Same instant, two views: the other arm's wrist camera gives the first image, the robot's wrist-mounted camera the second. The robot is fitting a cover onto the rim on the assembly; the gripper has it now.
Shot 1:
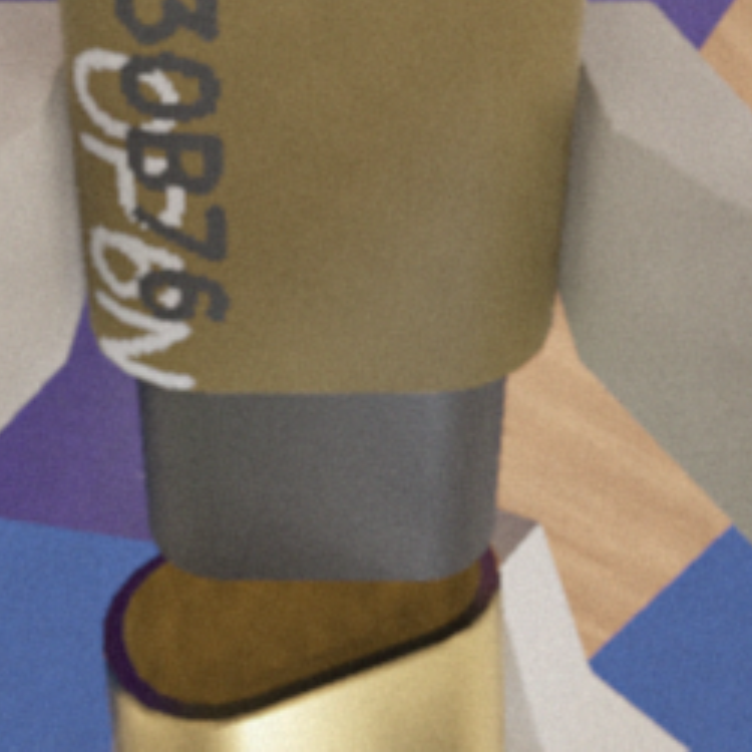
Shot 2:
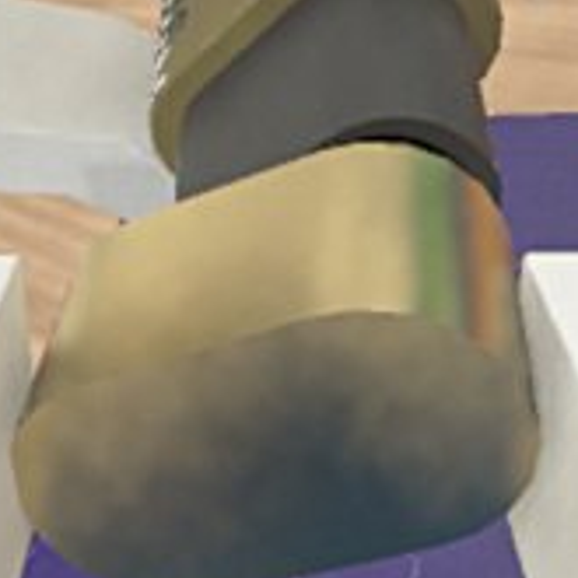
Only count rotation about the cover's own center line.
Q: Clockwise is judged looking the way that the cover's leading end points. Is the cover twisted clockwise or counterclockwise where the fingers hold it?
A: Counterclockwise

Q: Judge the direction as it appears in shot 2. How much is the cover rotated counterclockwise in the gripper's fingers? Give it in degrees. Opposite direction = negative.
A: +25

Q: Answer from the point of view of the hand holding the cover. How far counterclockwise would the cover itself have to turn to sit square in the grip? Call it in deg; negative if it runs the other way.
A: -25
